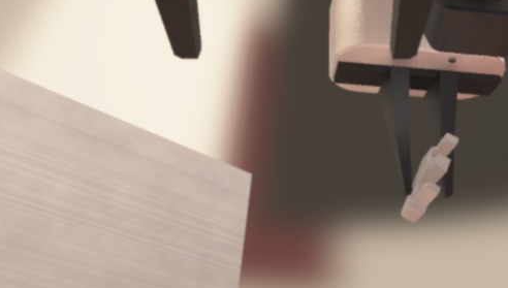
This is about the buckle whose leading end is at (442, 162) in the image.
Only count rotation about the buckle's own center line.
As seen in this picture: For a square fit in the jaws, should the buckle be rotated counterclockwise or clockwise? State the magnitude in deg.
Counterclockwise, 25 deg
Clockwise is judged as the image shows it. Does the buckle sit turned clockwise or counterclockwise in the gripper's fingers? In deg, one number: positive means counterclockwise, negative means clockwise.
-25
